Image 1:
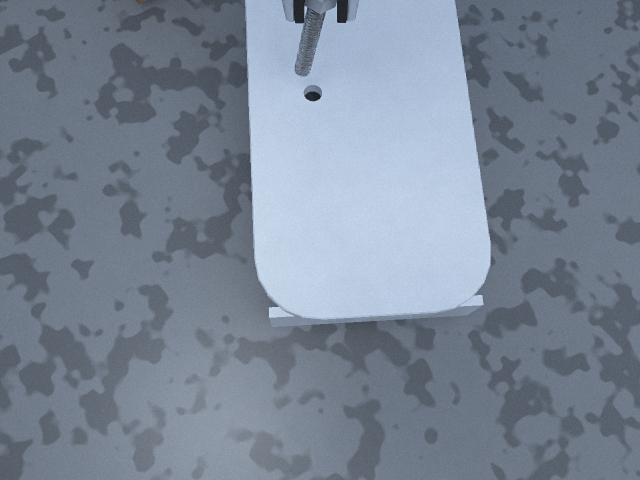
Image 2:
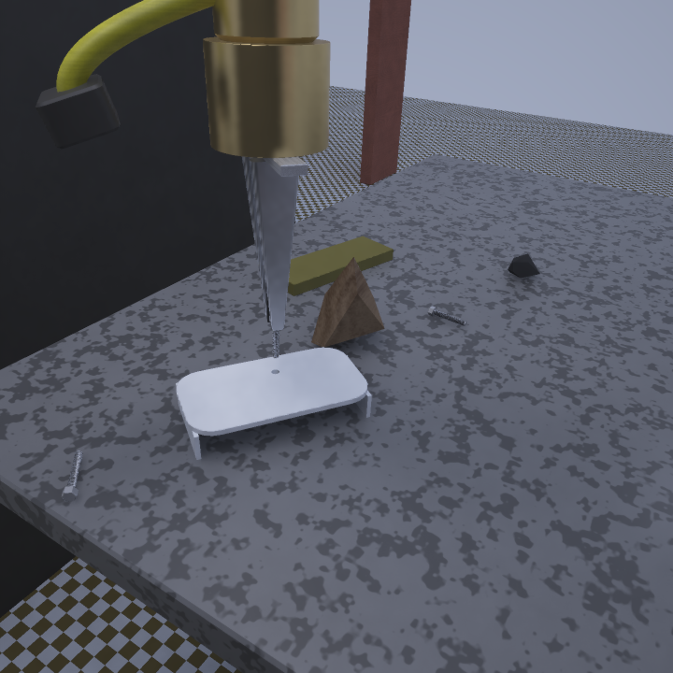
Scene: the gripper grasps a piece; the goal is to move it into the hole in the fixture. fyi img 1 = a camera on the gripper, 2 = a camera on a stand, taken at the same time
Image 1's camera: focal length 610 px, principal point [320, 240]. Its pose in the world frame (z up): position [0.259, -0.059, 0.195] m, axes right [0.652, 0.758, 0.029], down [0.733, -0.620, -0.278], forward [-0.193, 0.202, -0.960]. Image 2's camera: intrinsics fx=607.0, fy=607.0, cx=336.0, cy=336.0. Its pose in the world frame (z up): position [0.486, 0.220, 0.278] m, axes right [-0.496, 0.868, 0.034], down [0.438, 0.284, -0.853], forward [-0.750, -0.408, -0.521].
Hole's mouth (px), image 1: [312, 93]
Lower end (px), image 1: [302, 70]
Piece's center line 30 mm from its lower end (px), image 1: [317, 6]
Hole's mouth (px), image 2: [275, 371]
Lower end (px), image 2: [275, 356]
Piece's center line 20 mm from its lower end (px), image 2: [275, 334]
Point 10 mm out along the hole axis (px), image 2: [275, 360]
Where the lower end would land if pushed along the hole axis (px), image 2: [275, 369]
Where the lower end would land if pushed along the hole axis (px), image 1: [302, 89]
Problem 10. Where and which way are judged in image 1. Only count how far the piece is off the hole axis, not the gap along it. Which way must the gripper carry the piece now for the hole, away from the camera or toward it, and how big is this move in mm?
Toward the camera, 1 mm.
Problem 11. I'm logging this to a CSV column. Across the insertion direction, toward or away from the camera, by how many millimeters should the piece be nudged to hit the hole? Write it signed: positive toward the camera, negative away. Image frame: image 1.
1
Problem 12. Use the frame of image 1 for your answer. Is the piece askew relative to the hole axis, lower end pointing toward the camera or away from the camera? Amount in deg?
0°
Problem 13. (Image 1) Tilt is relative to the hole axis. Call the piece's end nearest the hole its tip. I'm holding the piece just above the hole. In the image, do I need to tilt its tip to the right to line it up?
Yes
